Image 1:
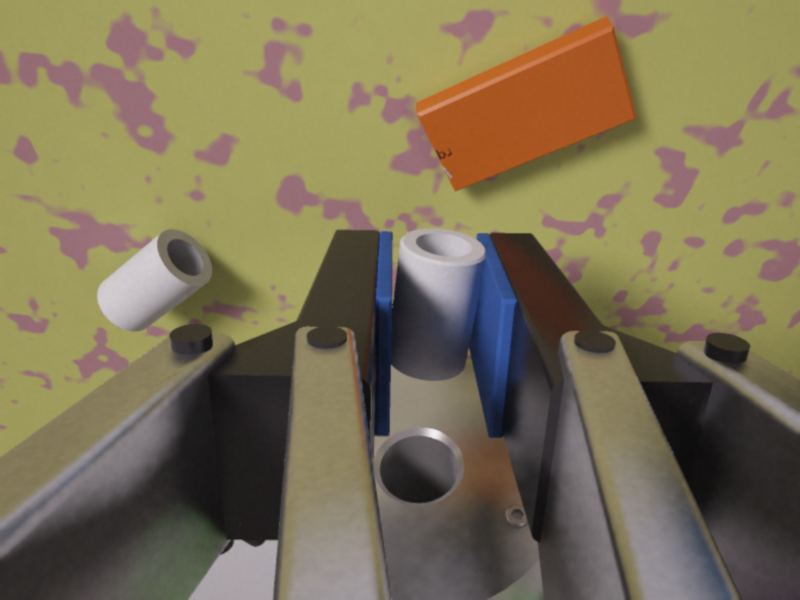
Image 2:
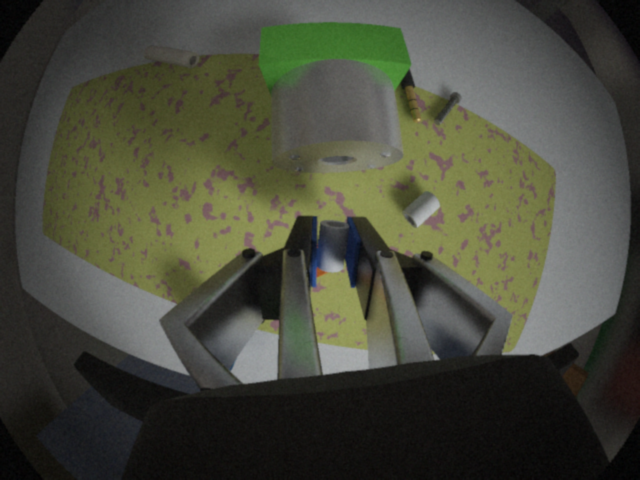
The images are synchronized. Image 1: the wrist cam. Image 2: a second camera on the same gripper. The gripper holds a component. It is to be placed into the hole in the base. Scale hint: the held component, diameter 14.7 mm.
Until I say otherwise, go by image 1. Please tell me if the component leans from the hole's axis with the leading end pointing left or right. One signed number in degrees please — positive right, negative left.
-9
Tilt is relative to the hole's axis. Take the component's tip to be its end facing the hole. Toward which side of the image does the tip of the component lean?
Left
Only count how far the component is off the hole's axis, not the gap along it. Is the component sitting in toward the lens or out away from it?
out
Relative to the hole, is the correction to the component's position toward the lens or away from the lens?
Toward the lens
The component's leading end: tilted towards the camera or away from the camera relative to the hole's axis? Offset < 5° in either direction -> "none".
Towards
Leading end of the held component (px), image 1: (426, 357)
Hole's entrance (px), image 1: (418, 464)
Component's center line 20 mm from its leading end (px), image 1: (441, 259)
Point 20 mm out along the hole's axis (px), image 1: (415, 405)
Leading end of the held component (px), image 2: (335, 224)
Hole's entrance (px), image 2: (336, 160)
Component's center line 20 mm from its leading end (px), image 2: (330, 261)
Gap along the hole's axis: 3.1 cm
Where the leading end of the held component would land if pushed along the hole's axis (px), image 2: (331, 162)
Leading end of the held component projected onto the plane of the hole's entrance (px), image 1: (429, 454)
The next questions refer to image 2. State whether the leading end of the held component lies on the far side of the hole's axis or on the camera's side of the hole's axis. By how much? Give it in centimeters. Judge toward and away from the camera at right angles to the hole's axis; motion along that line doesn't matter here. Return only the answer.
Far side, 0.2 cm
